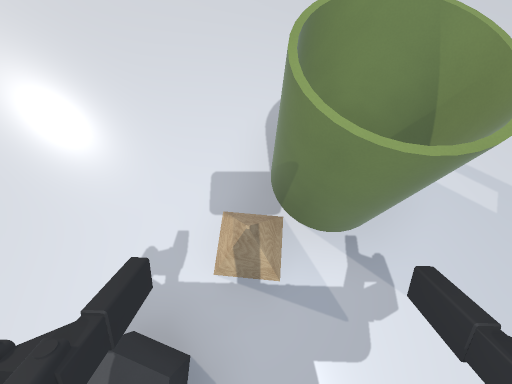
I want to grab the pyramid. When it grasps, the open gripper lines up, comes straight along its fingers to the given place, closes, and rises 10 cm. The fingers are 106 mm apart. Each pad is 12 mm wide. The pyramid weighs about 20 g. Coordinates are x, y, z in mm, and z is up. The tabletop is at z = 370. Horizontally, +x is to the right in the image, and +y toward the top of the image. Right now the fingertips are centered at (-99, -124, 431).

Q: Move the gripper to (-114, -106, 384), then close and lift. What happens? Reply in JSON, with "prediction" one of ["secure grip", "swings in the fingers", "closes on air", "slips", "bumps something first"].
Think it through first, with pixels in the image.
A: Open fingertips: (163, 246) and (332, 251)
Their height above the table: 14 mm
Way in: clear.
The fingers overlap it by 15 mm from their tips.
Width at the pads: 35 mm
Once gripped, the pads press on it about 25° from head-on.
Weight: about 20 g
Center of mass: (249, 240)
The pads can hold that.
Answer: {"prediction": "secure grip"}

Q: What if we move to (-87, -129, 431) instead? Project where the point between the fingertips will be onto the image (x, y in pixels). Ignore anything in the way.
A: (309, 290)

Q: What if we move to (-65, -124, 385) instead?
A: (328, 280)
